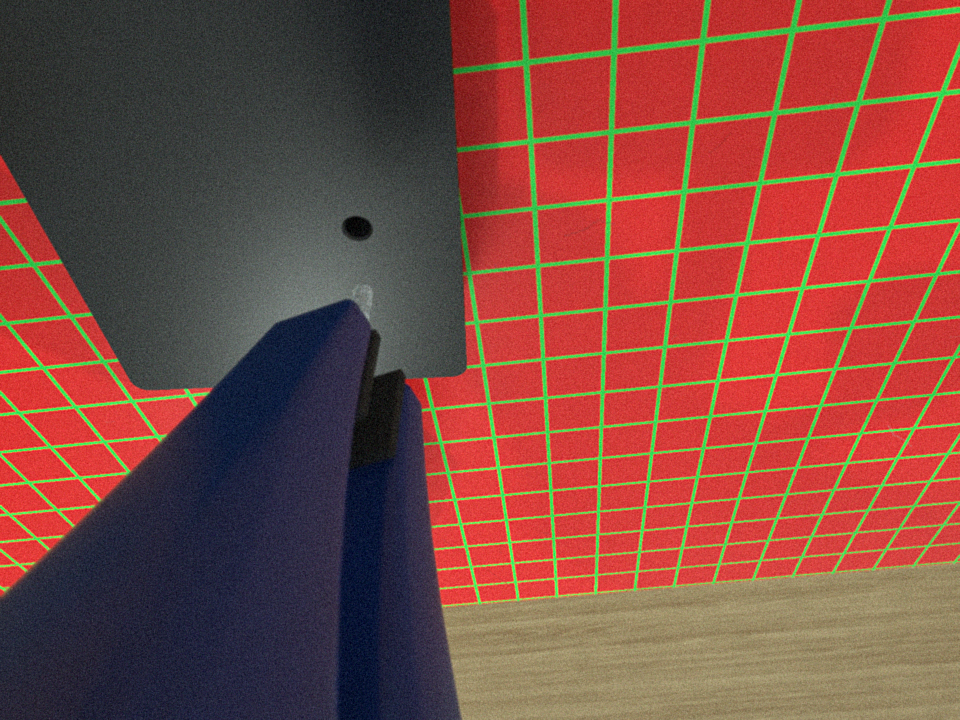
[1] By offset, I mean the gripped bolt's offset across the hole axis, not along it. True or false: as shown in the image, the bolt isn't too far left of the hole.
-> True

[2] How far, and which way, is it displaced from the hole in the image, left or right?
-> 2 mm right

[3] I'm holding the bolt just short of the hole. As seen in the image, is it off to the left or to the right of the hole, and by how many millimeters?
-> To the right, 2 mm
